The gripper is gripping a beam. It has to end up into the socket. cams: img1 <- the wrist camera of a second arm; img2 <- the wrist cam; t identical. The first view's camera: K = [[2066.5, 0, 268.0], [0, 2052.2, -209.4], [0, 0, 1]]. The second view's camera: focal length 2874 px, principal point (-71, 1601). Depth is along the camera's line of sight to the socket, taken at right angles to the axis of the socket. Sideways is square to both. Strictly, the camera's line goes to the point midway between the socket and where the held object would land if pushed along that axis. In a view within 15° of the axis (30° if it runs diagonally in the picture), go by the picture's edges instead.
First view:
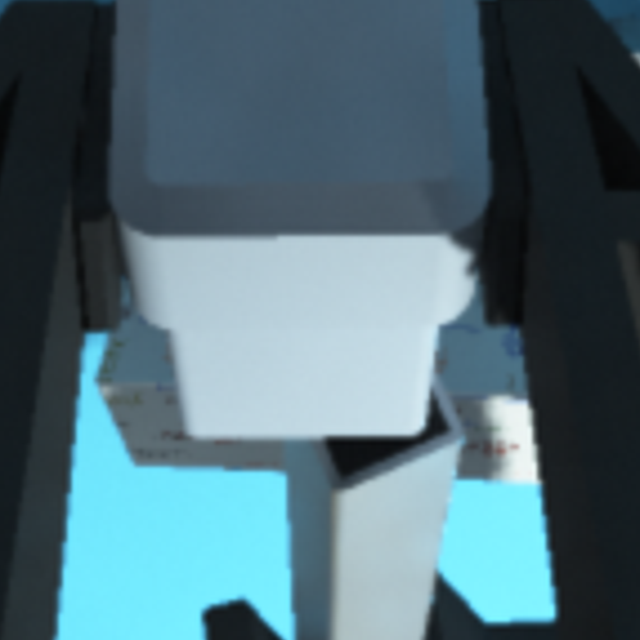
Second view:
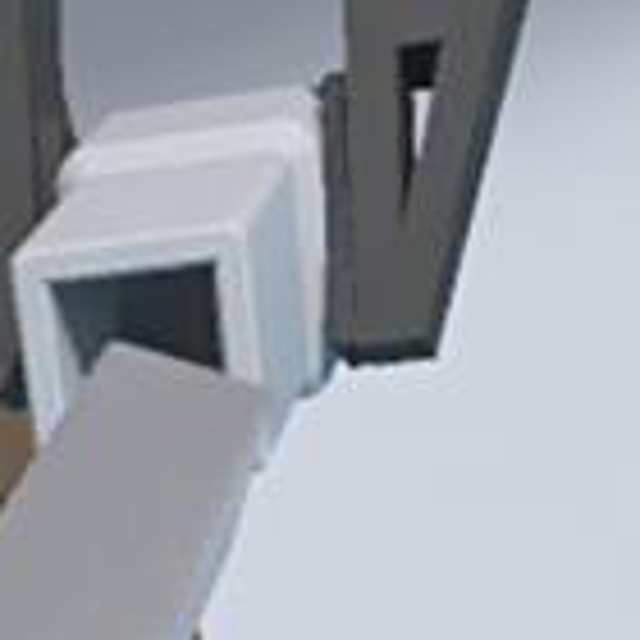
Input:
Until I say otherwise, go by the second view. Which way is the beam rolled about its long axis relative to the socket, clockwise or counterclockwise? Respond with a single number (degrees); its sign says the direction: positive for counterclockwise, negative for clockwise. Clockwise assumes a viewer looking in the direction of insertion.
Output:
-23
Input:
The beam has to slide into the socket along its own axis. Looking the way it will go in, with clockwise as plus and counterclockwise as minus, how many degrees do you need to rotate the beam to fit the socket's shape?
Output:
-23°
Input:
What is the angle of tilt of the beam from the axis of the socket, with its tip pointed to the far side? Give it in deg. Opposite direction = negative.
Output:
-1
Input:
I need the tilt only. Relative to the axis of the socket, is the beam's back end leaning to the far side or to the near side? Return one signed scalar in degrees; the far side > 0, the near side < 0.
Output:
+1
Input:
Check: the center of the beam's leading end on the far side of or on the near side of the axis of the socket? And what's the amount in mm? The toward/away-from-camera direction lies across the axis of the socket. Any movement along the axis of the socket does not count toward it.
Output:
2.4 mm to the near side
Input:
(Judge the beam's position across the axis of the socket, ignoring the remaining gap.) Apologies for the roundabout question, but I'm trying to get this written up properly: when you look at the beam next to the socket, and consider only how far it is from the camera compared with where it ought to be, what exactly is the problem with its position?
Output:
It's too close to the camera
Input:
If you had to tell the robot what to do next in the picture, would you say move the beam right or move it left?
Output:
I'd say move it left.
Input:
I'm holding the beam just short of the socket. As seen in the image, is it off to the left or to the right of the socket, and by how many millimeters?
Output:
To the right, 4.2 mm
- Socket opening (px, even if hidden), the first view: (301, 320)
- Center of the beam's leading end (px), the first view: (371, 399)
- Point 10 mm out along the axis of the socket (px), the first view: (302, 374)
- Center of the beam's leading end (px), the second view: (168, 452)
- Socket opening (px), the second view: (139, 365)
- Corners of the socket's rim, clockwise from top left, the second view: (46, 287), (212, 264), (231, 441), (70, 460)
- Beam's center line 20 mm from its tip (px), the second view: (106, 570)
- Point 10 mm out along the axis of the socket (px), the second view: (110, 409)
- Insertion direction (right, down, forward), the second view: [0.23, -0.60, 0.77]
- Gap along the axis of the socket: 17.8 mm
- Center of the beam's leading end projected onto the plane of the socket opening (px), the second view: (215, 369)
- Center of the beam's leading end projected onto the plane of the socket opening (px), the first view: (377, 307)
